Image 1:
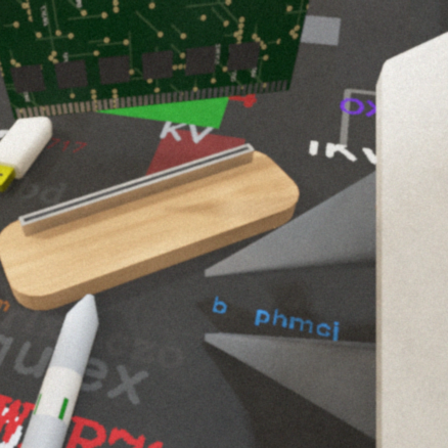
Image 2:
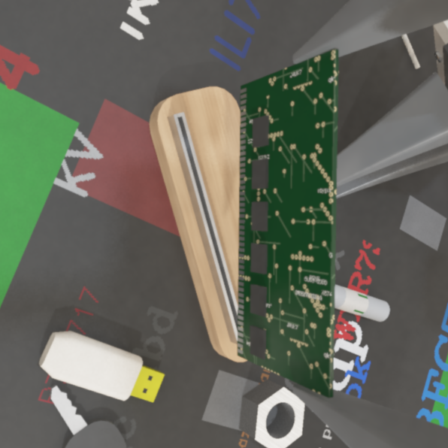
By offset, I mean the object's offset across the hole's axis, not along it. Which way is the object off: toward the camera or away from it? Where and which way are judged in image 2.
Toward the camera, 5.0 mm.
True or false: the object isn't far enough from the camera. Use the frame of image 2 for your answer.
True
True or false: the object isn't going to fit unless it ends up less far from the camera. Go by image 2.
False
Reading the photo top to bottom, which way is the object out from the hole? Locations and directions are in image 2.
Toward the top
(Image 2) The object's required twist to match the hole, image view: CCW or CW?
CCW
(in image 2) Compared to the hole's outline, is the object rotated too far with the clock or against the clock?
with
